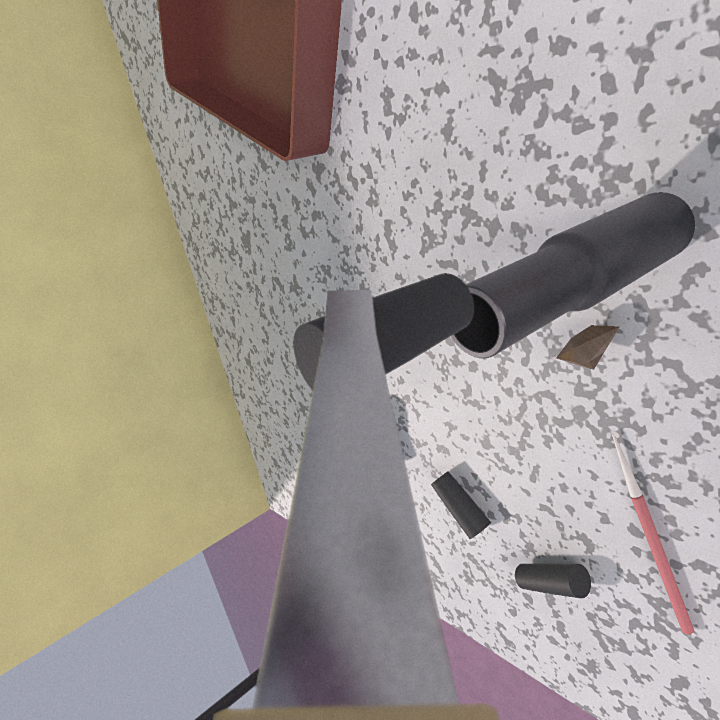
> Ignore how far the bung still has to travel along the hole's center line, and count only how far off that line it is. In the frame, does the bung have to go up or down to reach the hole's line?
It has to go down in the frame.
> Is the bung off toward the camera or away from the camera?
toward the camera
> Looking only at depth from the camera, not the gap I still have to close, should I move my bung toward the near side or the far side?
Toward the far side.
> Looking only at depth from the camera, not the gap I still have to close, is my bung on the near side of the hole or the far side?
It's on the near side.
